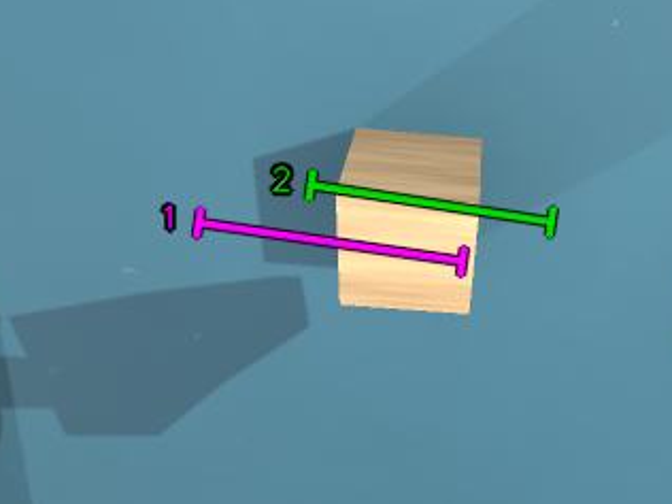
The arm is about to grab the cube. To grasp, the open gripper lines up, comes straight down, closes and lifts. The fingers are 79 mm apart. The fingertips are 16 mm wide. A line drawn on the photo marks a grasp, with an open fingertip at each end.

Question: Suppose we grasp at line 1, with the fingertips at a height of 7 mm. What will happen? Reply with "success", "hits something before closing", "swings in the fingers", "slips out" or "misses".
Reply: hits something before closing
